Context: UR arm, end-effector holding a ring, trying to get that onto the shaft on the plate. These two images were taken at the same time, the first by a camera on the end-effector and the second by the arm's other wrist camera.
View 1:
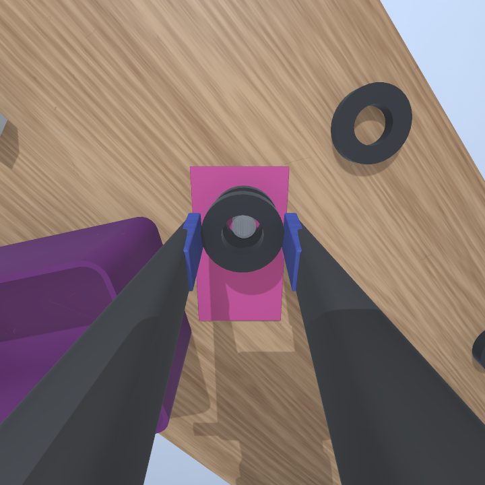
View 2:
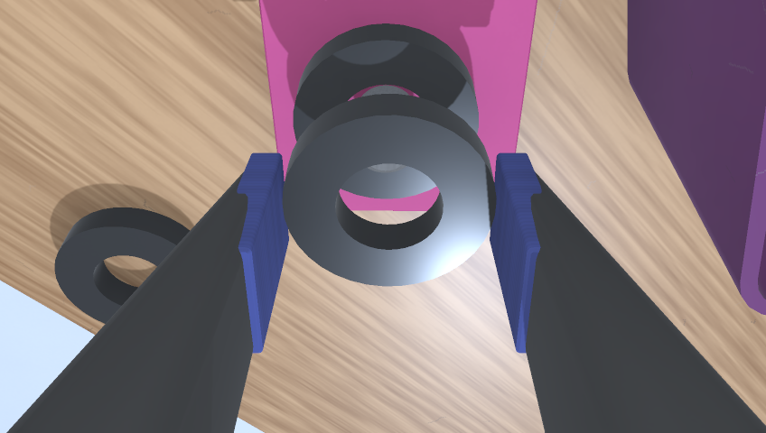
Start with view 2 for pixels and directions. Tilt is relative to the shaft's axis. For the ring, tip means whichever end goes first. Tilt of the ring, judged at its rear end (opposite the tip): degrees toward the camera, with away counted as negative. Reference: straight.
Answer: 2°

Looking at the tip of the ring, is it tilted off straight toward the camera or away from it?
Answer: Away

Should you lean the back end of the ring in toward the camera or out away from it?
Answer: away

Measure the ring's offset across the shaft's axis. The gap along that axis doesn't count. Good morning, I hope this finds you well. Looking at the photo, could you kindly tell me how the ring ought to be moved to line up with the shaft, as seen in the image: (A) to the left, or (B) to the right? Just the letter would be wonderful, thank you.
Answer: A

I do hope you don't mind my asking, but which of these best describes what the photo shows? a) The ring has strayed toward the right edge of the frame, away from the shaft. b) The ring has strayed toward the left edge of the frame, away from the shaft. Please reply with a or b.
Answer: a

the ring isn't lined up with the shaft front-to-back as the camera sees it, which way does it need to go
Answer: forward, toward the camera
